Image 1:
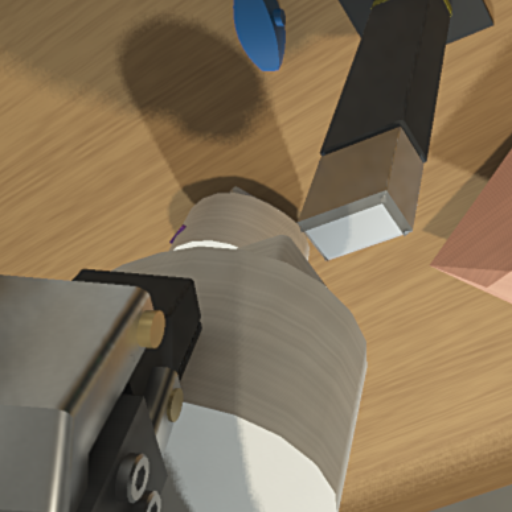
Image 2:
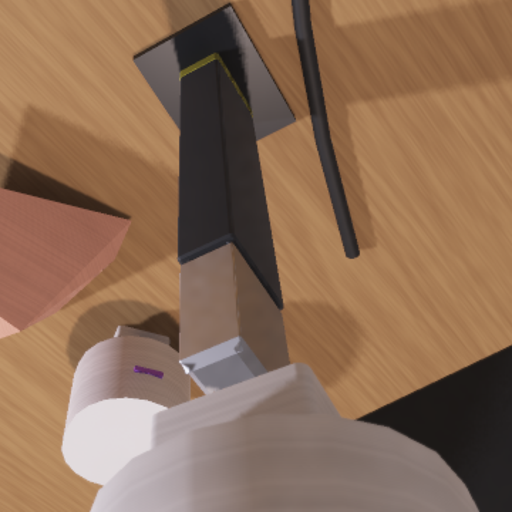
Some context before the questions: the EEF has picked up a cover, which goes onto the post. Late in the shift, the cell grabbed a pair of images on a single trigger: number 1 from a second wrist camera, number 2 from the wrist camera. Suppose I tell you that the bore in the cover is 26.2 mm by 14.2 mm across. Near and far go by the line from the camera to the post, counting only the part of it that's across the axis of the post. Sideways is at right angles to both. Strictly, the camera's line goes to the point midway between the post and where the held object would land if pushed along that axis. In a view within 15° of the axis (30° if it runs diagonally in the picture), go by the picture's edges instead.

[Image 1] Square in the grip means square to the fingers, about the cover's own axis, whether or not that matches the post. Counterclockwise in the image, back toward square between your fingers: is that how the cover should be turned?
No
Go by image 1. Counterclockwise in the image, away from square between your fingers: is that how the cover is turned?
Yes
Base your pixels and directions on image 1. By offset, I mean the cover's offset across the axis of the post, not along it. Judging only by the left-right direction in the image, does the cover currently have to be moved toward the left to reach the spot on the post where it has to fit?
No
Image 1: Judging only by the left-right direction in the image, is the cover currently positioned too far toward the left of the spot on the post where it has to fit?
Yes
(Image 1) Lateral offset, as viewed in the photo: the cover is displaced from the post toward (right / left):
Left
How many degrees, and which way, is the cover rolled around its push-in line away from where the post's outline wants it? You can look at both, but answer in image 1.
2° clockwise.
